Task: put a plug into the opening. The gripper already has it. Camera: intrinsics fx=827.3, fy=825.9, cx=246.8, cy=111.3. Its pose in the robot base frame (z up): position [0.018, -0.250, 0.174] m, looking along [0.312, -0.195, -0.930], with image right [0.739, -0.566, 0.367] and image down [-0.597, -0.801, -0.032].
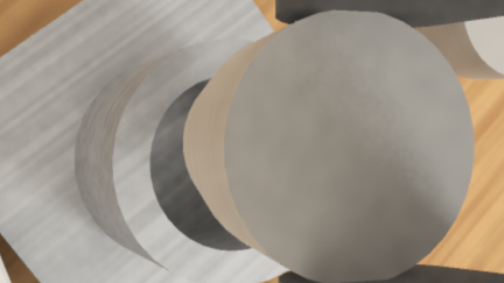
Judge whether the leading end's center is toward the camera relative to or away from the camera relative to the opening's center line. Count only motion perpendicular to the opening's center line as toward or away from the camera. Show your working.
Leading end at (257, 142), opening at (235, 162)
Gap along the axis ≈ 14.2 mm
Pushed straight in, it lands at (219, 142)
Its miss has a component of 16.4 px toward the camera
Scale that way ≈ 6.48 px/mm
Offset = 16.4 / 6.48 = 2.5 mm
Answer: toward
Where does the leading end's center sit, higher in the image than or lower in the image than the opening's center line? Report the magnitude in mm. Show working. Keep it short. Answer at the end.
Leading end at (257, 142), opening at (235, 162)
Gap along the axis ≈ 14.2 mm
Pushed straight in, it lands at (219, 142)
Its miss has a component of 19.6 px up in the image
Scale that way ≈ 6.9 px/mm
Offset = 19.6 / 6.9 = 2.8 mm
Answer: higher, 2.8 mm
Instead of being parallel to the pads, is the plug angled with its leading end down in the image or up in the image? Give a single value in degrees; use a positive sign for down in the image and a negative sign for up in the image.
-1
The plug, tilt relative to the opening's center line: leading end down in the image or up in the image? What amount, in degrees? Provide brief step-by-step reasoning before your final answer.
Leading end at (257, 142)
20 mm back along its center line: (321, 145)
If it were straight, that would be at (328, 142)
The difference has a component of 2.9 px down in the image
At about 9.43 px/mm, that's 2.9 / 9.43 = 0.3 mm
Its rear end leans asin(0.3 / 20) = 1° that way, so its leading end points up in the image
Answer: up, 1°
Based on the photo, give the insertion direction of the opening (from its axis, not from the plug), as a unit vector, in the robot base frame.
[0.00, 0.00, -1.00]
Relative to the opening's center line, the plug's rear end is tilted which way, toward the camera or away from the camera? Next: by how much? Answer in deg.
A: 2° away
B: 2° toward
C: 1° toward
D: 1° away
B
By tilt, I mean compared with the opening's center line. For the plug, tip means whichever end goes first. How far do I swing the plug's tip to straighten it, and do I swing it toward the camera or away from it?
2°, toward the camera
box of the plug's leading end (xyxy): [183, 66, 326, 218]
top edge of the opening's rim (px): (239, 74)
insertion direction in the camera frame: [-0.37, 0.03, 0.93]
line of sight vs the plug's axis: 20°
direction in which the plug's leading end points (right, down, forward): [-0.33, 0.02, 0.94]
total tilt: 2°
